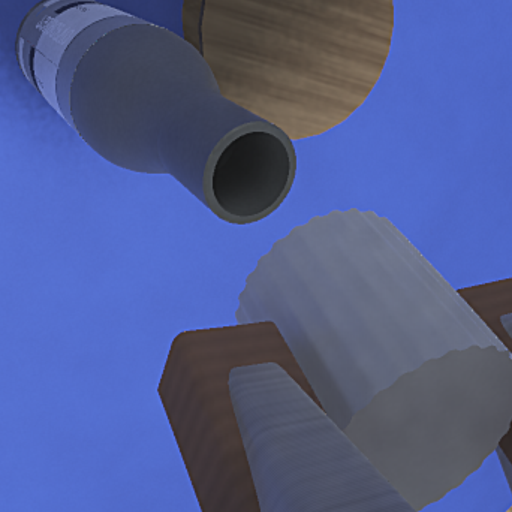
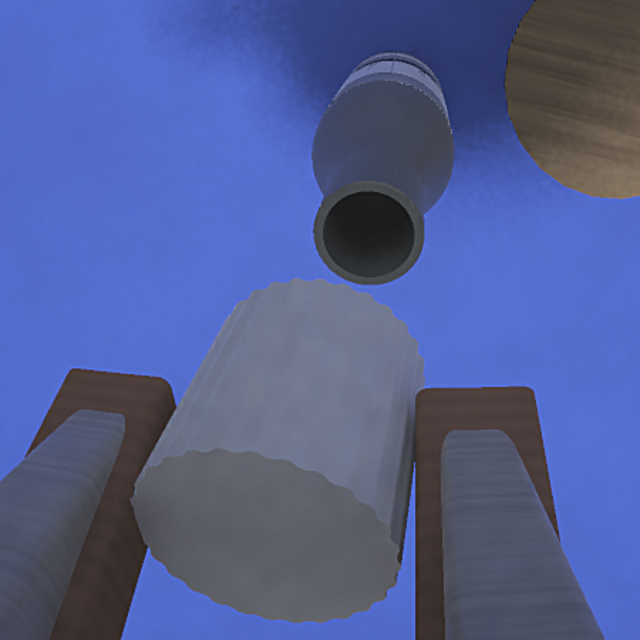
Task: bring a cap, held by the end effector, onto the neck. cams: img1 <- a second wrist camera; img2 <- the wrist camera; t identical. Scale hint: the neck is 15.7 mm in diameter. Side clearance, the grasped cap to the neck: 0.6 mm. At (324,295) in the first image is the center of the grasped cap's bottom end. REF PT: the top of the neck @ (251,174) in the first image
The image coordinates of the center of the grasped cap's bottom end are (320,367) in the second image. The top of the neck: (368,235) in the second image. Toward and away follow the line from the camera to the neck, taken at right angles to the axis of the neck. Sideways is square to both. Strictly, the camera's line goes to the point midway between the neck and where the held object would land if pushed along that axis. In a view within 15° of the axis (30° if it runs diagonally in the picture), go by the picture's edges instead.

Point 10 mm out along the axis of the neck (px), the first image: (284,197)
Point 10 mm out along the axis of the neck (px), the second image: (363,261)
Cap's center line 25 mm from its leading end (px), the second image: (262,544)
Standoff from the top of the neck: 28.6 mm
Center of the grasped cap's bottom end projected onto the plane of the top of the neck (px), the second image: (344,268)
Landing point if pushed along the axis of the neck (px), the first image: (226,208)

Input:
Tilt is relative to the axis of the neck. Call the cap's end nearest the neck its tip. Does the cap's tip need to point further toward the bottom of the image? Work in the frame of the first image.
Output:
Yes

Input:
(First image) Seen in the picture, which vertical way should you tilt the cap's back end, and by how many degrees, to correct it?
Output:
Up, 8.8°

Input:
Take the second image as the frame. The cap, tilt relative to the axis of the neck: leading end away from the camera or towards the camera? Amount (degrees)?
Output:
Towards, 8.2 degrees

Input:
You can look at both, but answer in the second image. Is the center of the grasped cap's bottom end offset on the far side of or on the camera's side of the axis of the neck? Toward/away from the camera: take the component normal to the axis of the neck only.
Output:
Far side

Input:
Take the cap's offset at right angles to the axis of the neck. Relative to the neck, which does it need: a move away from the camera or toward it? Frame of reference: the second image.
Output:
toward
